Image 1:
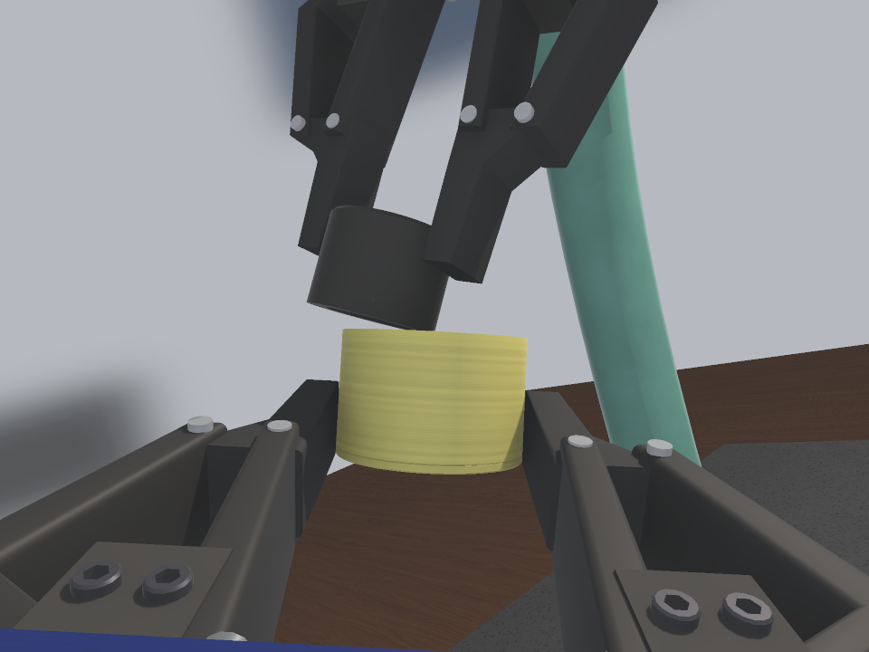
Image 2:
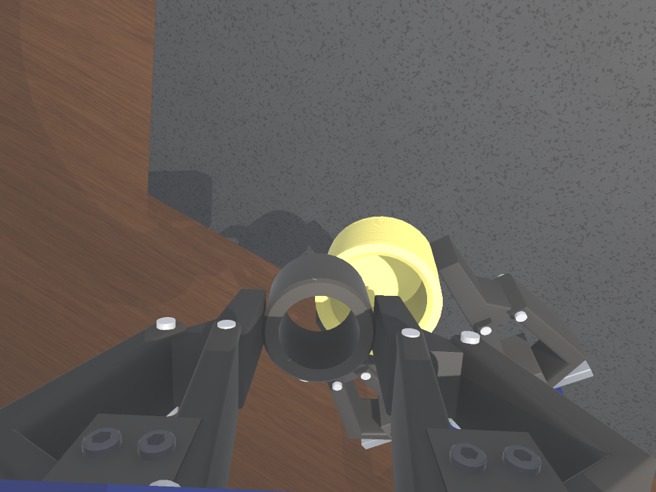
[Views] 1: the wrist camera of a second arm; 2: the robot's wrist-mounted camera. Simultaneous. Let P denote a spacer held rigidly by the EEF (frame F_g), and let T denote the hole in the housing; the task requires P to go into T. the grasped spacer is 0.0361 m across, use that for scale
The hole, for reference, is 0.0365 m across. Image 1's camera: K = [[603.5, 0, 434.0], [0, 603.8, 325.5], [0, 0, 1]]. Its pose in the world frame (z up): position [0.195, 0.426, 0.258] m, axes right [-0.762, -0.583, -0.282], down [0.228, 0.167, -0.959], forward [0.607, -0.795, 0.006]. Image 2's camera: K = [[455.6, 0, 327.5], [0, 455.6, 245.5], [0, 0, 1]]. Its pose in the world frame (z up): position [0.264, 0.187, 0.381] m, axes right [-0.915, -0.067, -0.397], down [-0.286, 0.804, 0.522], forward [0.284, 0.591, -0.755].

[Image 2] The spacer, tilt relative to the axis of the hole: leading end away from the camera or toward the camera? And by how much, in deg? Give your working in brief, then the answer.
If it were straight, the spacer would be seen about 30° from end-on
It's seen about 23° from end-on
Its rear end leans 30 - 23 = 7° toward the camera, so its leading end points away from the camera
=> Away, 7 degrees

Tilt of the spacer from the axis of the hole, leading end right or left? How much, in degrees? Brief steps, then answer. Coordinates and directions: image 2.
Leading end at (318, 300)
20 mm back along its center line: (319, 324)
If it were straight, that would be at (308, 329)
The difference has a component of 9.0 px right
At about 3.04 px/mm, that's 9.0 / 3.04 = 3.0 mm
Its rear end leans asin(3.0 / 20) = 9° that way, so its leading end points left
=> Left, 9 degrees
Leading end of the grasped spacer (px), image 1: (370, 319)
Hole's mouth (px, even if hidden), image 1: (435, 334)
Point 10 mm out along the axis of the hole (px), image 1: (437, 295)
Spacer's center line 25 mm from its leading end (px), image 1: (393, 232)
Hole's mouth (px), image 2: (377, 302)
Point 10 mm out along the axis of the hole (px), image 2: (376, 316)
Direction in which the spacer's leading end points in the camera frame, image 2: [-0.03, -0.28, 0.96]
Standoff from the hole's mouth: 3.7 mm
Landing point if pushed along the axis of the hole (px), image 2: (320, 295)
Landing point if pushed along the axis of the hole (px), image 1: (370, 332)

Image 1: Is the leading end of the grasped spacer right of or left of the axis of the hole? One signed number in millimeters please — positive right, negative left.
-17.3

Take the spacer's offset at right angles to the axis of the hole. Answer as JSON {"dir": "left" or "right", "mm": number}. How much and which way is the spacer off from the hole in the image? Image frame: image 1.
{"dir": "left", "mm": 17.3}
